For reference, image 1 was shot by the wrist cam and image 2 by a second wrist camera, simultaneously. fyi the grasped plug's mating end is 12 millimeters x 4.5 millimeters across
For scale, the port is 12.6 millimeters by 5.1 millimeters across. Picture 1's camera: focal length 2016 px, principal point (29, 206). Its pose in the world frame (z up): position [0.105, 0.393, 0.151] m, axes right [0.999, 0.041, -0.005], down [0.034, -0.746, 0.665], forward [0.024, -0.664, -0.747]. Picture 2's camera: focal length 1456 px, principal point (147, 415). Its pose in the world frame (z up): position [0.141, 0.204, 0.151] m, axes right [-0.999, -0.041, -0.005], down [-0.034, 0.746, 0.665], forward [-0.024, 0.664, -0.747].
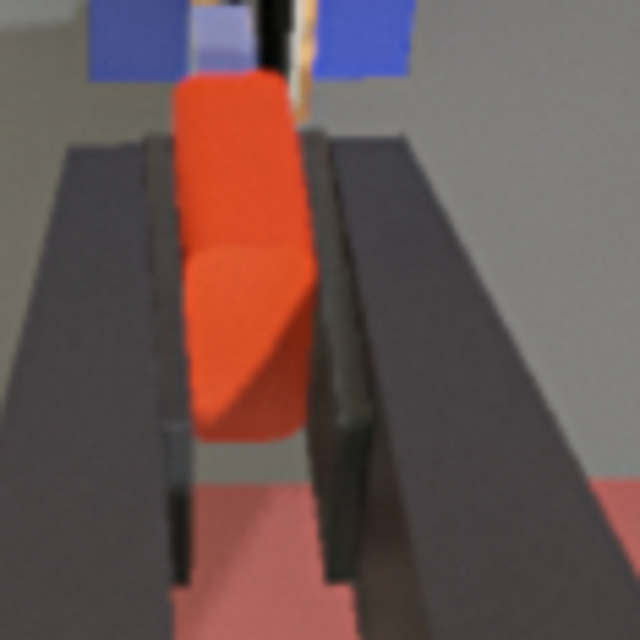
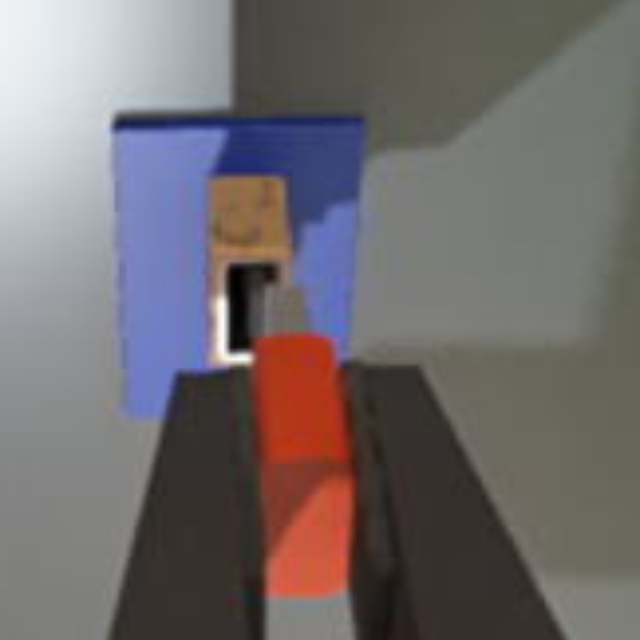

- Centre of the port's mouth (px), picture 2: (249, 310)
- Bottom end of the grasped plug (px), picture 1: (217, 66)
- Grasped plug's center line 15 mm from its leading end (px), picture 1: (231, 197)
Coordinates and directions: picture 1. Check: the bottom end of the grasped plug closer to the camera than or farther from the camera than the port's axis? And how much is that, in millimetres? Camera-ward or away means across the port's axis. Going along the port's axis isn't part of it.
0.8 mm closer
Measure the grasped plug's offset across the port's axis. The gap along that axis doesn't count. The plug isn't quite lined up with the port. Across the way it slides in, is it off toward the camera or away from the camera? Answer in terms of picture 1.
toward
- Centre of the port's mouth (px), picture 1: (259, 48)
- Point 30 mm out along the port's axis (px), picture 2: (264, 507)
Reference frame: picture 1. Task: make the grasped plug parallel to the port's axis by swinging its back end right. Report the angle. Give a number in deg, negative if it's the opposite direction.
0
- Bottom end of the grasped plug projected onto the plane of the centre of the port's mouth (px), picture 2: (281, 312)
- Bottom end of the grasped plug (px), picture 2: (283, 328)
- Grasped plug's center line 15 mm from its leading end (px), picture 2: (292, 421)
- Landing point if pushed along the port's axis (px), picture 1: (215, 45)
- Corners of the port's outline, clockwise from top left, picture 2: (226, 263), (275, 262), (271, 355), (225, 356)
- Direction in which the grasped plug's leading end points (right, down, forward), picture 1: [0.00, -0.66, 0.75]
